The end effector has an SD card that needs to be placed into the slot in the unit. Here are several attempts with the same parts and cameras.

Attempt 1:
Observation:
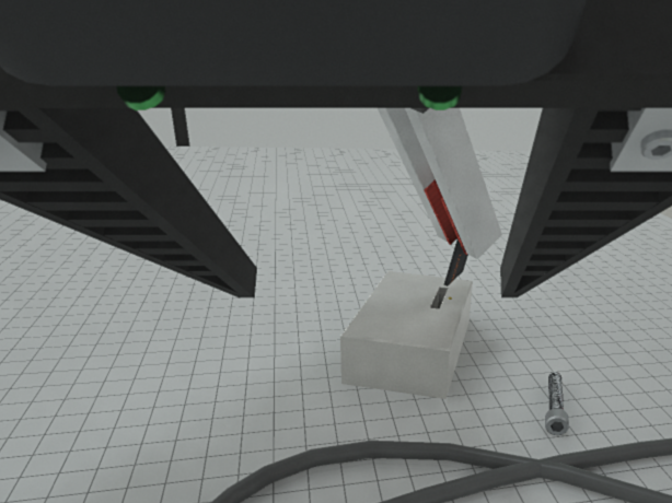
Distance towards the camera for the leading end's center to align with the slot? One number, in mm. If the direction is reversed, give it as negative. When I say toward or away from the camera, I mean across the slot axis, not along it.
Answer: 2.9
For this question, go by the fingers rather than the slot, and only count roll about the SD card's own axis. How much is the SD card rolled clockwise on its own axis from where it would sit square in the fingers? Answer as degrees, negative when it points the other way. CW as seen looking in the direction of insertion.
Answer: -27
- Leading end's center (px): (453, 278)
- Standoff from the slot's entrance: 9.3 mm

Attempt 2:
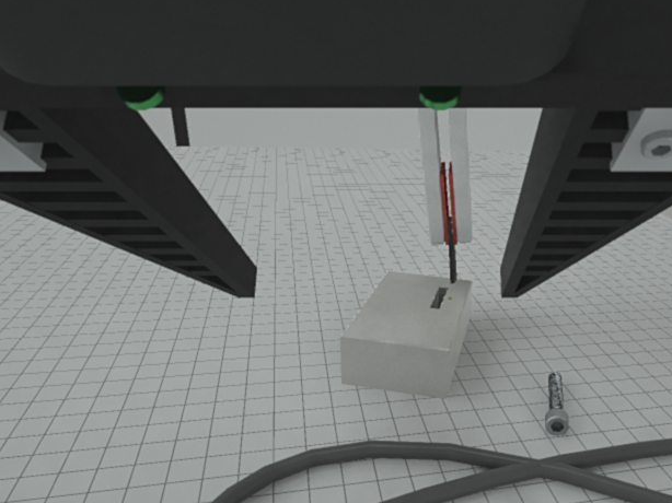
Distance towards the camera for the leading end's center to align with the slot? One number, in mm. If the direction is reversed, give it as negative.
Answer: 11.6
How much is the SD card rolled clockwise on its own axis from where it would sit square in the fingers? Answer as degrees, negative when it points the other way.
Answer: 0
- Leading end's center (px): (453, 281)
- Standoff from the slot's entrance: 4.1 mm

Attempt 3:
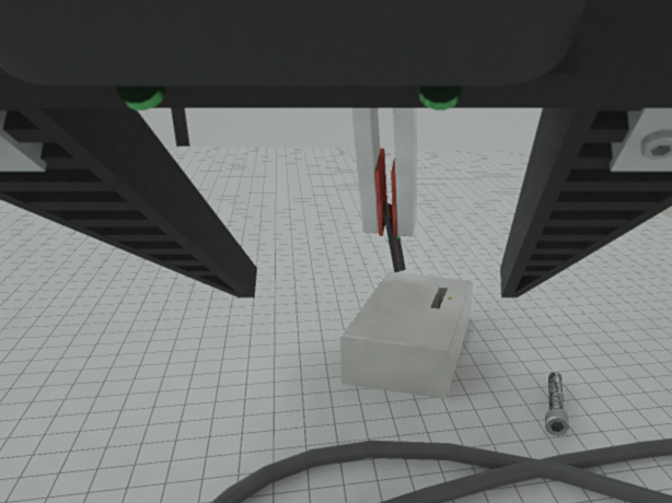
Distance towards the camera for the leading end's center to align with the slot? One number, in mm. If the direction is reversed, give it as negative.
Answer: -1.1
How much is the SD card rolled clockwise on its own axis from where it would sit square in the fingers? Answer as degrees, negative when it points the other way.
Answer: 2
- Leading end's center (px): (400, 271)
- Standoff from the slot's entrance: 13.1 mm

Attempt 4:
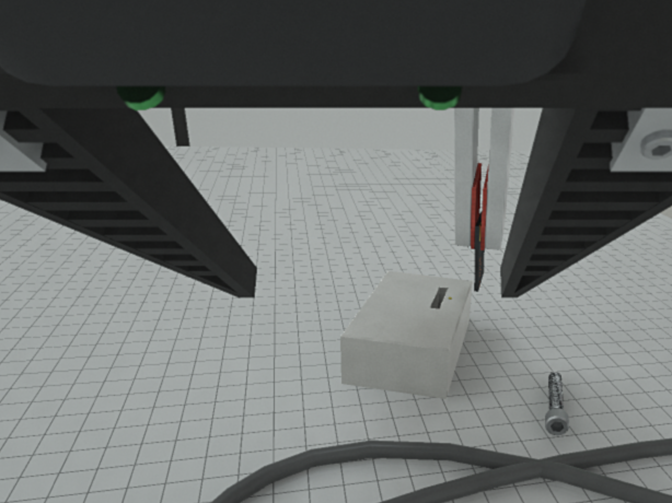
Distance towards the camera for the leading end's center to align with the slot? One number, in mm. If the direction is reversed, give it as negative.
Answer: 3.9
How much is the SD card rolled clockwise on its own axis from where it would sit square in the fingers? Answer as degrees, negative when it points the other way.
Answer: 0
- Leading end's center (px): (479, 281)
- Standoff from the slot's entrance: 8.2 mm

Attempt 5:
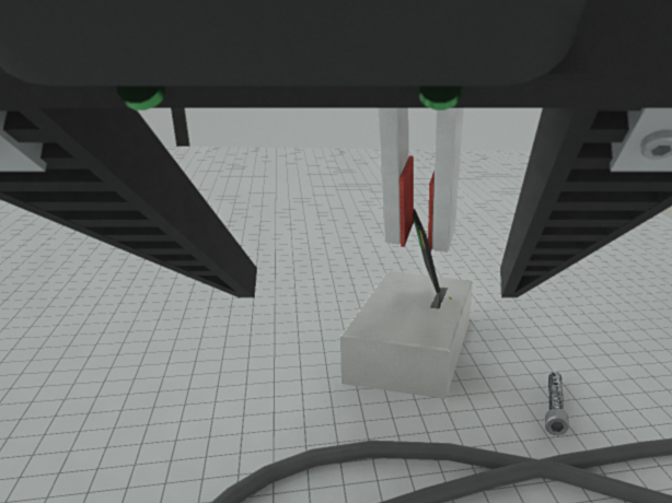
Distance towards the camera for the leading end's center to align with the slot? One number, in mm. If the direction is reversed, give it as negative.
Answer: -4.0
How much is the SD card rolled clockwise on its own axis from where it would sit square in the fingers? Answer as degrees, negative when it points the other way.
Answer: -26
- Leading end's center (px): (432, 278)
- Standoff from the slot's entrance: 11.2 mm

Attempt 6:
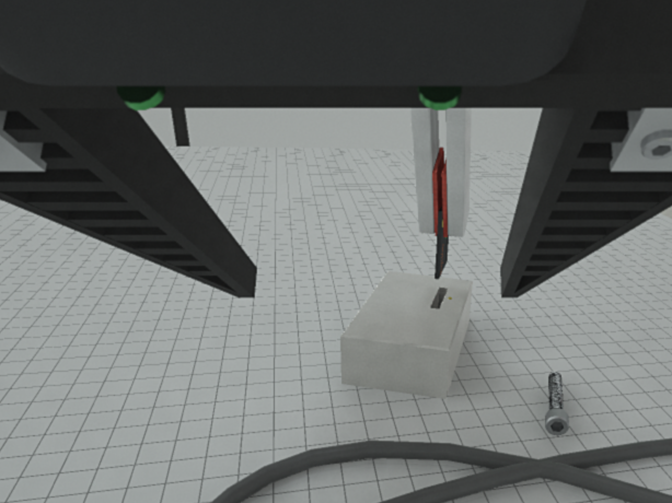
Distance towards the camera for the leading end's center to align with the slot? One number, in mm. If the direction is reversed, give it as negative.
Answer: 0.0
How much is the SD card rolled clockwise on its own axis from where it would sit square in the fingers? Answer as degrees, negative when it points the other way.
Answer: 0
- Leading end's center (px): (441, 270)
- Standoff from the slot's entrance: 14.1 mm

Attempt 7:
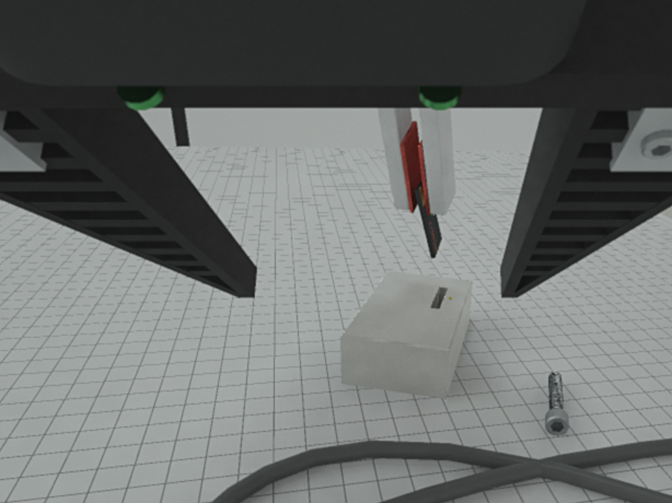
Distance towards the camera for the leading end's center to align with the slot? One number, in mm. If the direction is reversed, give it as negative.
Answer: 1.4
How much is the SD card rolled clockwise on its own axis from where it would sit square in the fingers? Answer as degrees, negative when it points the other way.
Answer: -10
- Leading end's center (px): (436, 248)
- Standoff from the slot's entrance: 24.5 mm
